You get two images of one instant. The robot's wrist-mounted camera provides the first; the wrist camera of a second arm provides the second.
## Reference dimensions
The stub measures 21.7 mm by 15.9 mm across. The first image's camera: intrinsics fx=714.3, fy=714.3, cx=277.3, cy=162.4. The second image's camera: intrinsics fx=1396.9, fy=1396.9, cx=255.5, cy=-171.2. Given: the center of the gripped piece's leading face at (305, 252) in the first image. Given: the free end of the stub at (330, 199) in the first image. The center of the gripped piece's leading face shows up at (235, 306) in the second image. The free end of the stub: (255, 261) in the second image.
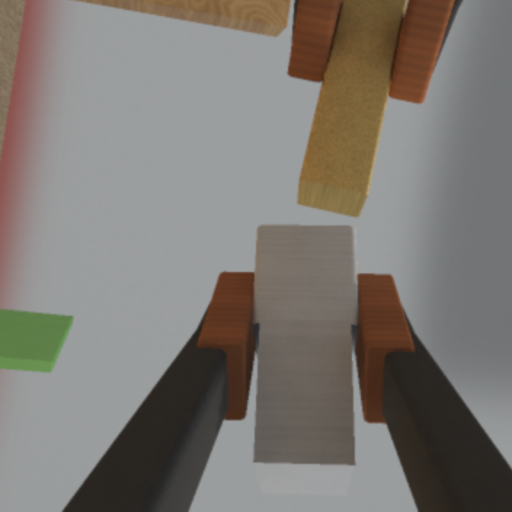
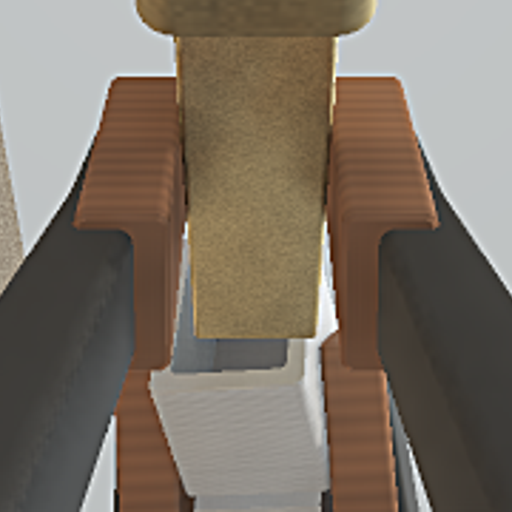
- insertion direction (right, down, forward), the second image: [0.00, -0.70, -0.71]
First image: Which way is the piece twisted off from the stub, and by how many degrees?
Counterclockwise, 3°
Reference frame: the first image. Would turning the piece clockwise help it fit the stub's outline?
Yes.
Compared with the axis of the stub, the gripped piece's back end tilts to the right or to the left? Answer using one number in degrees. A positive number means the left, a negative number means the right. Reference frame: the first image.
-11
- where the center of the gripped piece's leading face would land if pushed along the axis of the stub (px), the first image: (318, 197)
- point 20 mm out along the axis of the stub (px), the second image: (255, 327)
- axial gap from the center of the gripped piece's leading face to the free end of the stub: 14 mm
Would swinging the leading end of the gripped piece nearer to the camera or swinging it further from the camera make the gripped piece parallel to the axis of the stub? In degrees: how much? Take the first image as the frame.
nearer, 16°
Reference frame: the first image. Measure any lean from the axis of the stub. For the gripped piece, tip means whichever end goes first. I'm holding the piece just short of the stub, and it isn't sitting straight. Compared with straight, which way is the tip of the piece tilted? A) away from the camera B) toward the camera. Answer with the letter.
A
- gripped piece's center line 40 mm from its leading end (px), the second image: (286, 482)
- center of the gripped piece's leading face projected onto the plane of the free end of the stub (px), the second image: (234, 259)
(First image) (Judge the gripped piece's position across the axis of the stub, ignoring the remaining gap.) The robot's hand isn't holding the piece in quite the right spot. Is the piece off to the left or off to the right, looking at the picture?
It's off to the left.
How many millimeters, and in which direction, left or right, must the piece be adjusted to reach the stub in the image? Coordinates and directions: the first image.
3 mm, right
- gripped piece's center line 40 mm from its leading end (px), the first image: (304, 430)
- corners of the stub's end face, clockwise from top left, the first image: (298, 179), (368, 194), (358, 218), (296, 204)
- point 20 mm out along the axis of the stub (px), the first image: (312, 280)
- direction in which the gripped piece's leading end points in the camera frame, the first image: [0.03, -0.83, 0.55]
